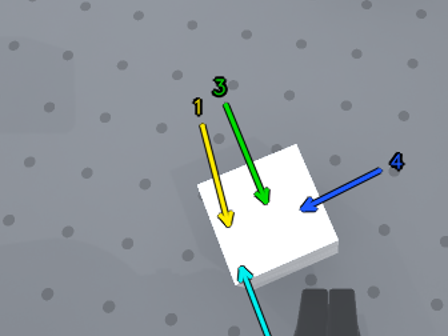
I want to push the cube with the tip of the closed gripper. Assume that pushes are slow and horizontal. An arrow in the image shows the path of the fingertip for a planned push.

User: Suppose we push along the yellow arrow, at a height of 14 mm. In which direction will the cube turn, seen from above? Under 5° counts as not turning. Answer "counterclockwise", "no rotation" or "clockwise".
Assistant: counterclockwise
